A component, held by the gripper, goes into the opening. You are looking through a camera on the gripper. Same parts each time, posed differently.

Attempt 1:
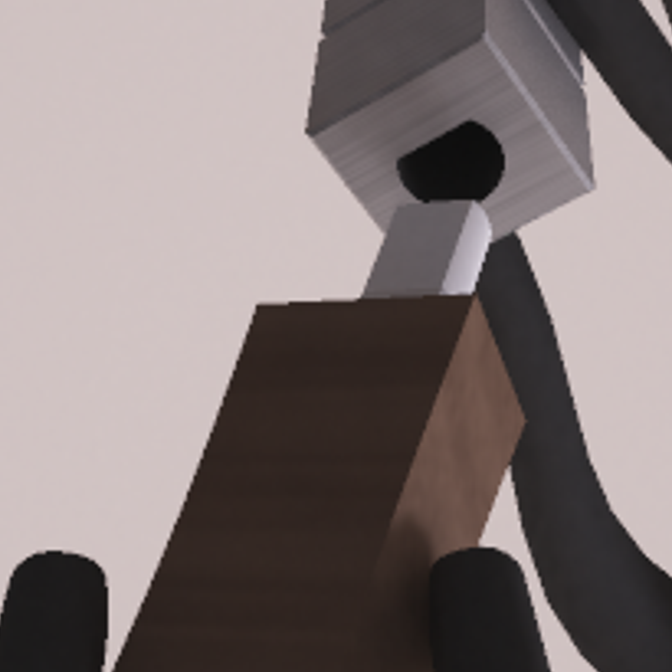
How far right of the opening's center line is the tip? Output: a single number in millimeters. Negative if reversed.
-0.4

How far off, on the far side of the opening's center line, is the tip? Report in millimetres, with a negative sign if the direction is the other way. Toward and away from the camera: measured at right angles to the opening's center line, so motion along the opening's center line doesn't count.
2.3

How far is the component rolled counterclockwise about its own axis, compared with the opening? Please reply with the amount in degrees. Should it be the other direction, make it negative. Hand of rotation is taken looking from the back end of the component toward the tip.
-16
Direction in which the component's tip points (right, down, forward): [0.29, -0.72, 0.63]
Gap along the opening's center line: 4.4 mm

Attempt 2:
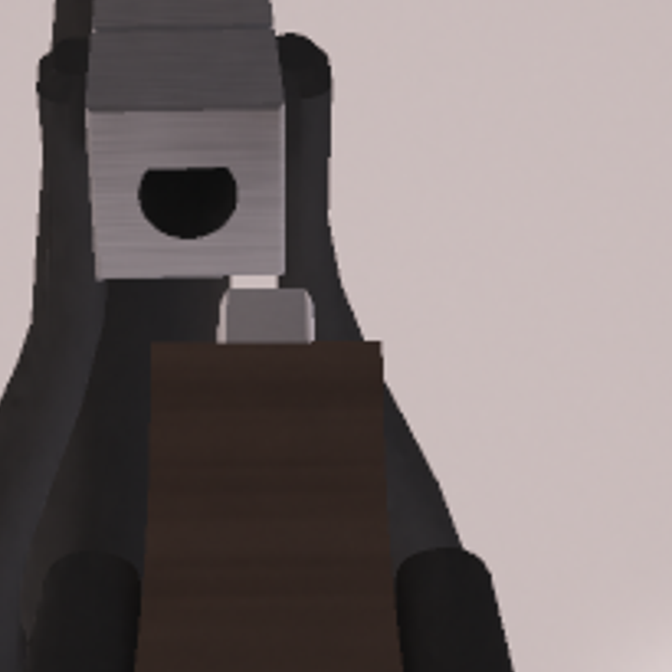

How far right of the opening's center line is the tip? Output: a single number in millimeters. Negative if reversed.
5.5

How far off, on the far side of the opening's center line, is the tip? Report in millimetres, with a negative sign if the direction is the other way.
4.8

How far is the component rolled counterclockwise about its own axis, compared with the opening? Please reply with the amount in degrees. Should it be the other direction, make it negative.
0
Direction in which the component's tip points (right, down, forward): [-0.03, -0.54, 0.84]
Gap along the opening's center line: 10.4 mm

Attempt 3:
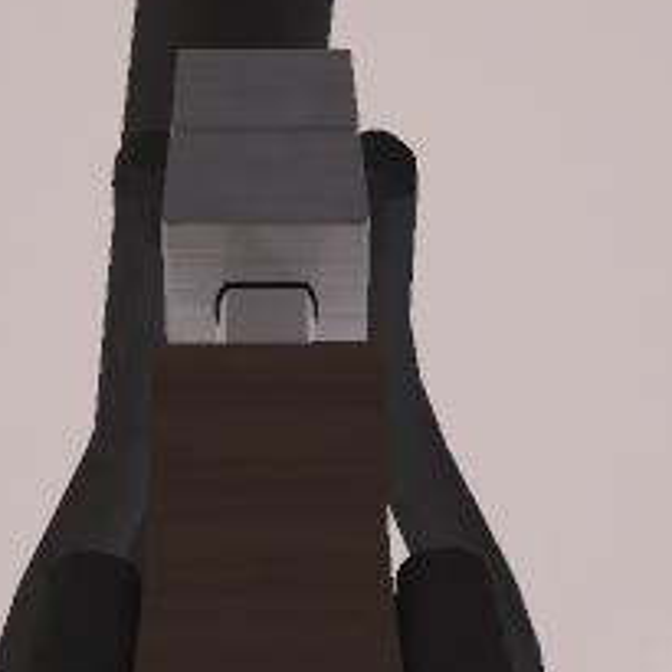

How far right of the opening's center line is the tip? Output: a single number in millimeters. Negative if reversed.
0.0

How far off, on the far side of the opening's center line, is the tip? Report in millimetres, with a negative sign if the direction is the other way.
0.0

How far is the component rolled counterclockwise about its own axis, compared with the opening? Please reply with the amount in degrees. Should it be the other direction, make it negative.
0
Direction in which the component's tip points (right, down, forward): [-0.03, -0.54, 0.84]
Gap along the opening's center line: 0.1 mm

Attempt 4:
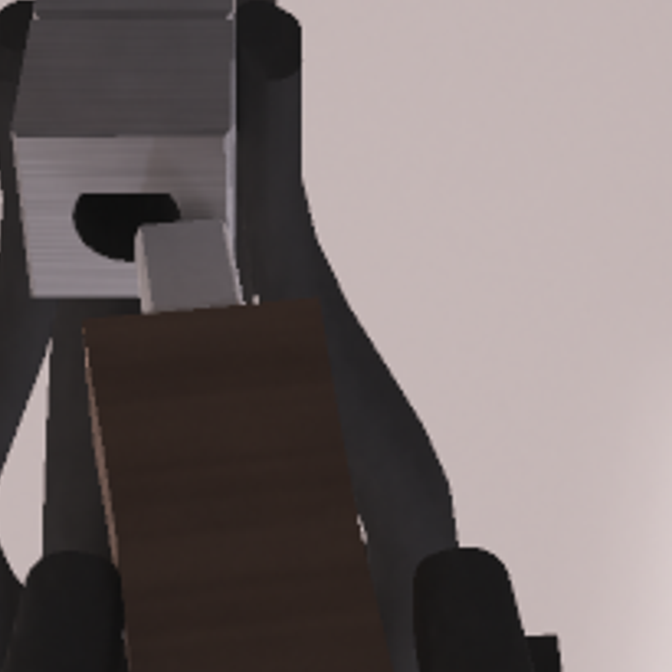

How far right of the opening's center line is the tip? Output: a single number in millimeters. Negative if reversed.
4.1

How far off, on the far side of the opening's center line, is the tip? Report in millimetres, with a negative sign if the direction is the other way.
1.2

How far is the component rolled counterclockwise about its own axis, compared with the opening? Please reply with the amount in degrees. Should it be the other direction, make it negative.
0
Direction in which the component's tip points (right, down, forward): [-0.16, -0.68, 0.71]
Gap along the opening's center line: 0.6 mm

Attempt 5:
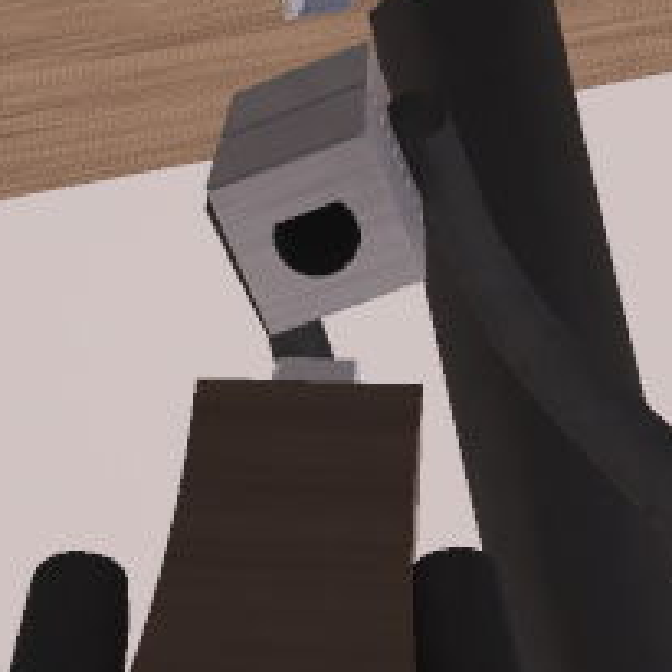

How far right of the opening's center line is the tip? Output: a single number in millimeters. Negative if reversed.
1.3

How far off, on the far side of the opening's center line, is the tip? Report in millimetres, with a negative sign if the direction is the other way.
2.7

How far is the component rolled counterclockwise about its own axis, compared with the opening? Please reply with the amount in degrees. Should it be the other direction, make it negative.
-23
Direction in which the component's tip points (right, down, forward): [0.04, -0.38, 0.93]
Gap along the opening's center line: 25.3 mm

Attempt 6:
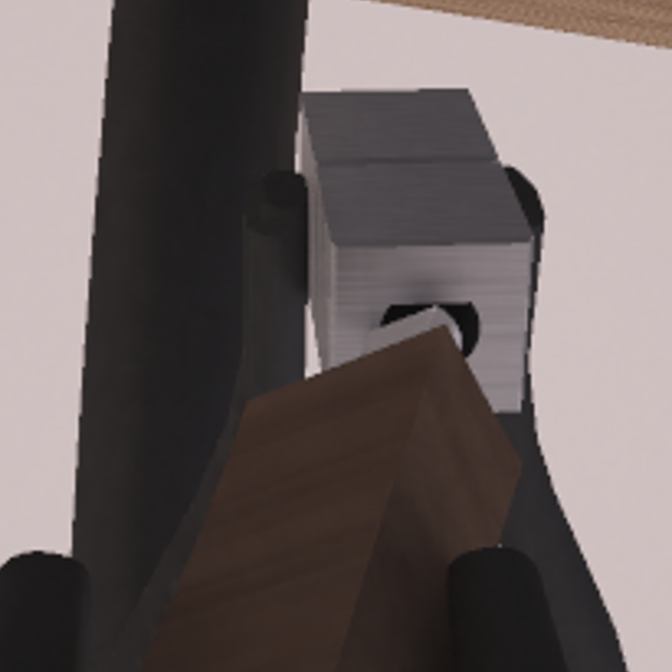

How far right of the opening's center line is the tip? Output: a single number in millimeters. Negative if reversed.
-1.2

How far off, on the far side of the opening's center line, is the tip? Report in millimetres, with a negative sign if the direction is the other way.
-0.5

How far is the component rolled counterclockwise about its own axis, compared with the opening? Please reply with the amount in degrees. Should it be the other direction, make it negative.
29
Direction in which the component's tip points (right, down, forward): [0.20, -0.47, 0.86]
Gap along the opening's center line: 1.5 mm

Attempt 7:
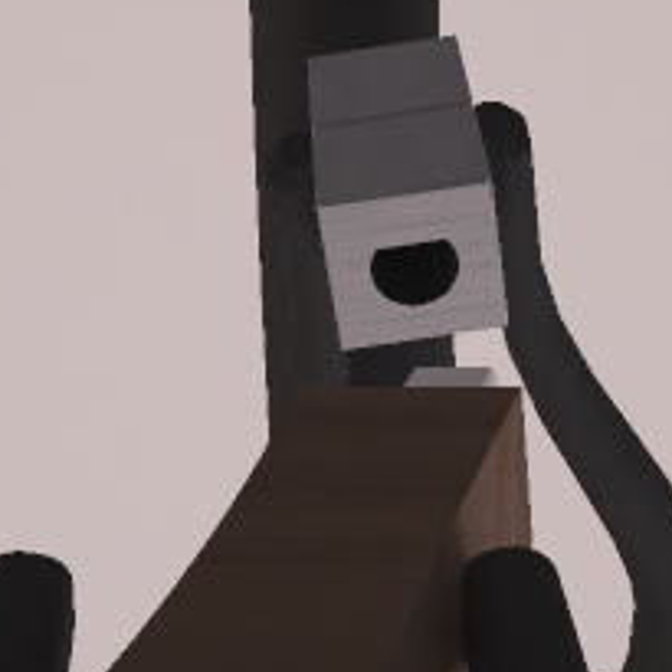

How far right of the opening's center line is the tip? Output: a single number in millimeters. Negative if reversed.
1.7

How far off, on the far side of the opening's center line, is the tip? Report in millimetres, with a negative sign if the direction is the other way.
-2.0

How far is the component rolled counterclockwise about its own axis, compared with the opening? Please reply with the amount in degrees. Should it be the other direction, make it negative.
-1
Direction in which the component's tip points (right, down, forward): [0.26, -0.36, 0.90]
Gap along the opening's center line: 23.4 mm

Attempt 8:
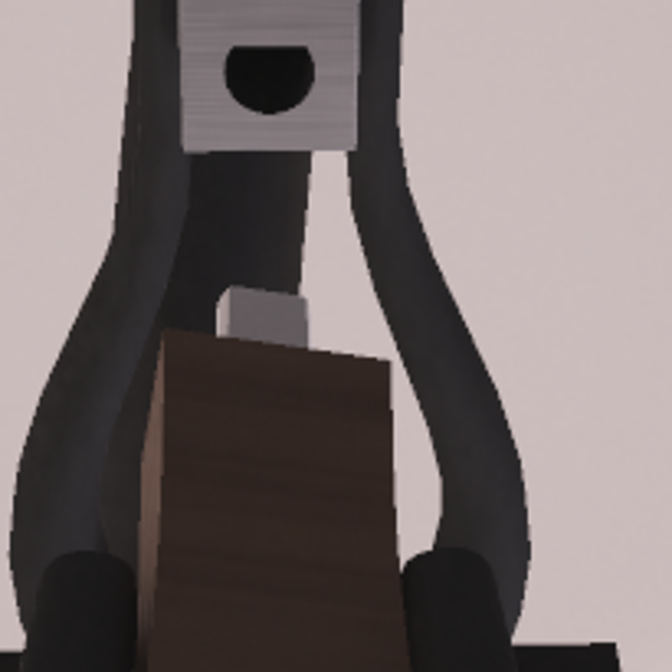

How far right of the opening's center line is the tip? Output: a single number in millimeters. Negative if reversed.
-0.6

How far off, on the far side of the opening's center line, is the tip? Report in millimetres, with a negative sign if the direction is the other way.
8.2

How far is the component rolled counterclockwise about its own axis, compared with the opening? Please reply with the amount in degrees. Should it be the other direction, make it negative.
-10
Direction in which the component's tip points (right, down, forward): [-0.03, -0.53, 0.85]
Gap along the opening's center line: 26.8 mm
